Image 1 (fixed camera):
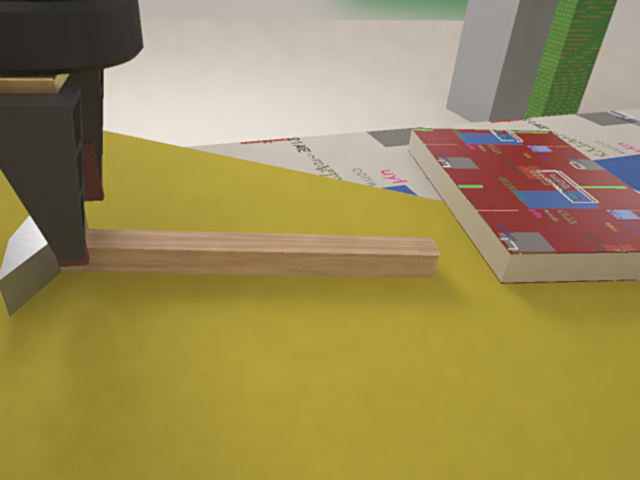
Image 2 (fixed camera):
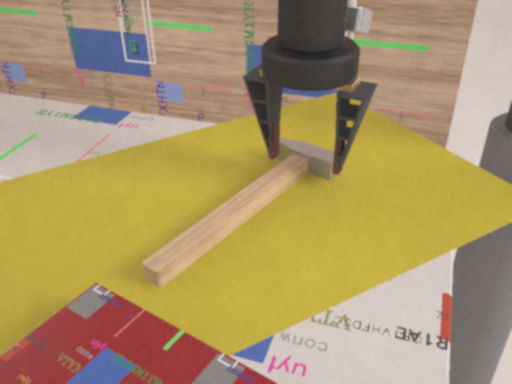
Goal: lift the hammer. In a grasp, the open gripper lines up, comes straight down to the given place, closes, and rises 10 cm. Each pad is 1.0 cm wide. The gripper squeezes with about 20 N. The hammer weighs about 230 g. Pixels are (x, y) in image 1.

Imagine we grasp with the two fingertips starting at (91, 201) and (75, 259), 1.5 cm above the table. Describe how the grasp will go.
It slips out as the fingers close.
